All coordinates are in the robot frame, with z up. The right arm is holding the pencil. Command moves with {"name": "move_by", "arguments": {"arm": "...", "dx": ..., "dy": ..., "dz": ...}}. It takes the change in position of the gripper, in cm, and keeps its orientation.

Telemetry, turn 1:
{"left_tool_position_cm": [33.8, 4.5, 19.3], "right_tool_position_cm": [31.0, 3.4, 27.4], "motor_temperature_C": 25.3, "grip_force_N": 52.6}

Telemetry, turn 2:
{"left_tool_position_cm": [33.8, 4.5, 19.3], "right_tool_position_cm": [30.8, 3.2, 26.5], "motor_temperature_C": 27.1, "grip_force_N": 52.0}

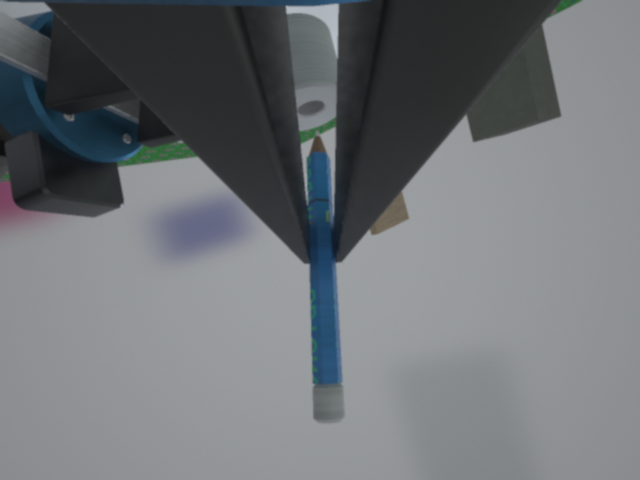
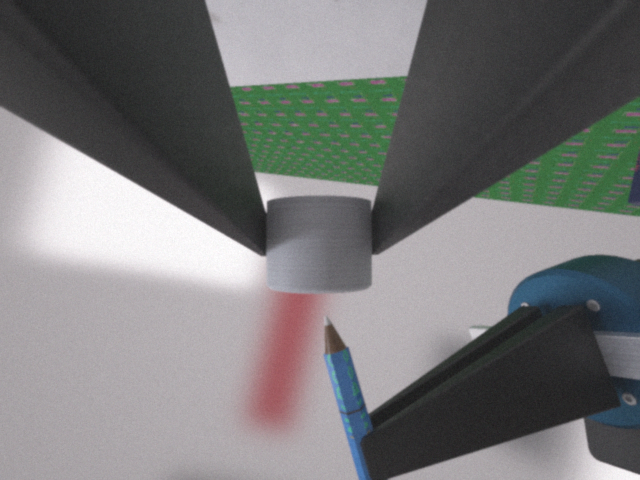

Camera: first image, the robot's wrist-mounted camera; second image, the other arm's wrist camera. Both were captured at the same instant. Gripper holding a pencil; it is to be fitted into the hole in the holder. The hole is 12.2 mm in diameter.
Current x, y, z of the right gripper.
[30.8, 3.2, 26.5]
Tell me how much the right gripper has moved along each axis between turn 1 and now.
[-0.2, -0.2, -0.9]
